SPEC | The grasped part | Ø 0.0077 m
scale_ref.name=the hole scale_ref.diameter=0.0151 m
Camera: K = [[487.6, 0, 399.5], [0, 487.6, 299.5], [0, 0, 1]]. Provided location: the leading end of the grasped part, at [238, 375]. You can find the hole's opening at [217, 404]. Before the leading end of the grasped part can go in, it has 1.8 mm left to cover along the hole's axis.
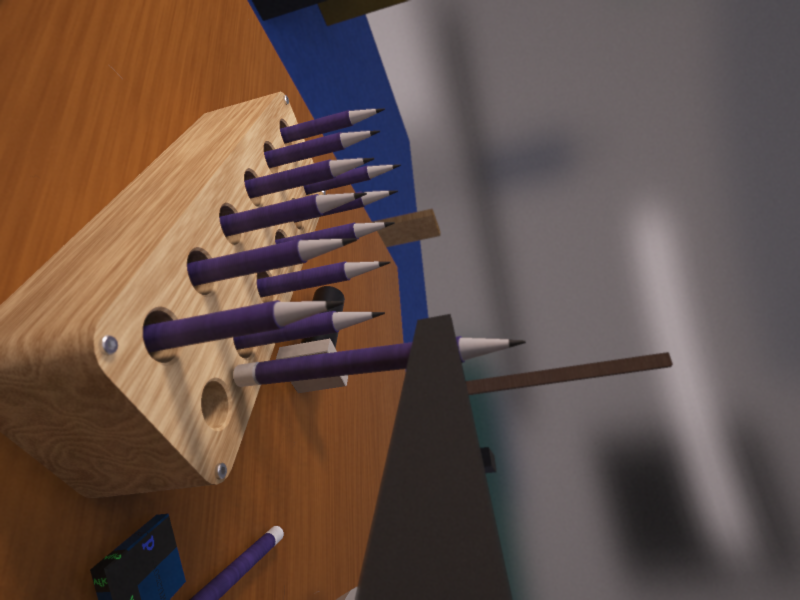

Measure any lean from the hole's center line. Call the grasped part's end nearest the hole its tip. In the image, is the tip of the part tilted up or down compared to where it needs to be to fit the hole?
up
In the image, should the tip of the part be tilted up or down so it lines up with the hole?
down
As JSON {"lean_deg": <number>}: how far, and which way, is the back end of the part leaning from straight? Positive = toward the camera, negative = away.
{"lean_deg": 8}
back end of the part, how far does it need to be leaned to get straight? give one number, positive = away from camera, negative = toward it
+8°
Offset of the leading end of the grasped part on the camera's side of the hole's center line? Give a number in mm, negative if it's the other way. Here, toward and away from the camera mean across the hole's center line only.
-11.1
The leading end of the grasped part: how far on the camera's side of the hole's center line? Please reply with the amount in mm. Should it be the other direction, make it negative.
-11.1
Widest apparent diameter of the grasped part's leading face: 17 px
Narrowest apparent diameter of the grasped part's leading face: 11 px
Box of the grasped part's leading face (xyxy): [232, 367, 243, 384]
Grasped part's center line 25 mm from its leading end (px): [301, 368]
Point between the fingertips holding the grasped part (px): [440, 344]
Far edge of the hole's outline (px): [230, 401]
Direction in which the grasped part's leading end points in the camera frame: [-0.93, 0.15, 0.33]
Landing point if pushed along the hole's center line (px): [233, 376]
